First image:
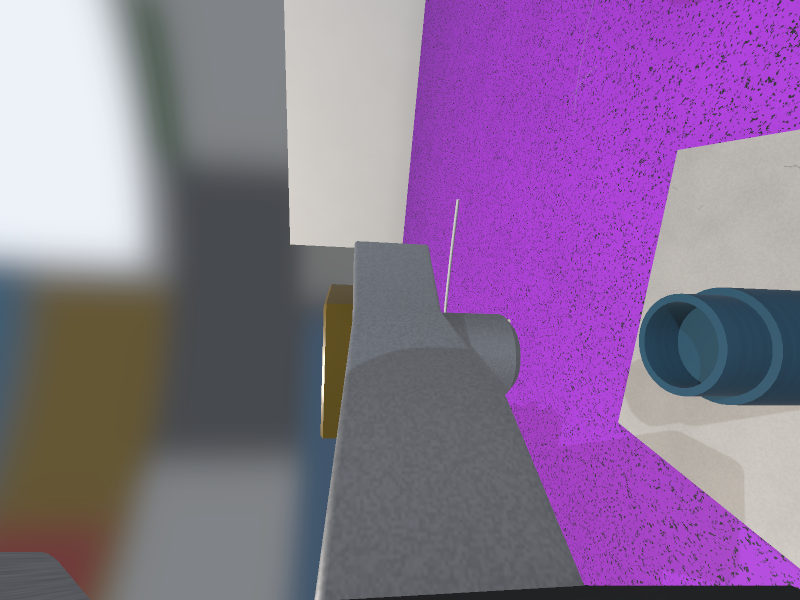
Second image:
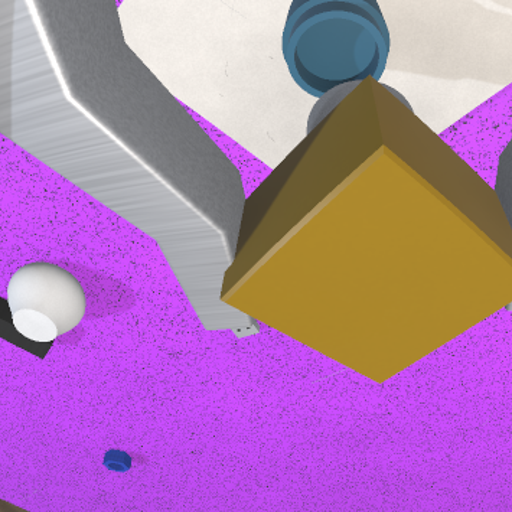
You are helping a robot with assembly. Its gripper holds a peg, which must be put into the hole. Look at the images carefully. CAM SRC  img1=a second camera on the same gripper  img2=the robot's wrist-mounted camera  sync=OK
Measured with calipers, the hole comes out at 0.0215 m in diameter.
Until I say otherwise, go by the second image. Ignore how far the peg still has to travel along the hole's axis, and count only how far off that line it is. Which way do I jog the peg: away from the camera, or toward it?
away
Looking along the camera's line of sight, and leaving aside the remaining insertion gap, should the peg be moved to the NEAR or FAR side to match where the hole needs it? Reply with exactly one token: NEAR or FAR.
FAR
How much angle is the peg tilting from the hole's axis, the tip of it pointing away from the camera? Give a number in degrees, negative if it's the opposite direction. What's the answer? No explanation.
0
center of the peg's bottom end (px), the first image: (506, 354)
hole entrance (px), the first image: (677, 344)
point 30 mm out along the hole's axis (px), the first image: (565, 341)
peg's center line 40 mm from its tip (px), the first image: (339, 351)
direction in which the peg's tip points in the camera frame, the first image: [0.99, 0.03, 0.12]
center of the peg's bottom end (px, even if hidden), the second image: (361, 124)
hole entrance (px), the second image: (336, 57)
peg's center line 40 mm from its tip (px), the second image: (380, 274)
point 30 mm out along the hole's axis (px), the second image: (339, 103)
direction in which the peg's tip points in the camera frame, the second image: [-0.03, -0.78, 0.62]
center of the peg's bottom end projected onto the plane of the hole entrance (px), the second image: (350, 49)
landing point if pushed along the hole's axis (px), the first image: (670, 357)
